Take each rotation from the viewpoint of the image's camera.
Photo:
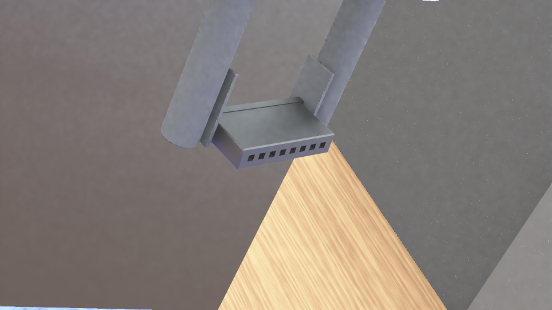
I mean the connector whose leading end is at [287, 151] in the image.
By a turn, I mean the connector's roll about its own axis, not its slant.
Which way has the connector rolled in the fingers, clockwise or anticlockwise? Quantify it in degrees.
6° anticlockwise
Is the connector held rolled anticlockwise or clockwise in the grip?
anticlockwise
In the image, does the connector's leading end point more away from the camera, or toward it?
toward
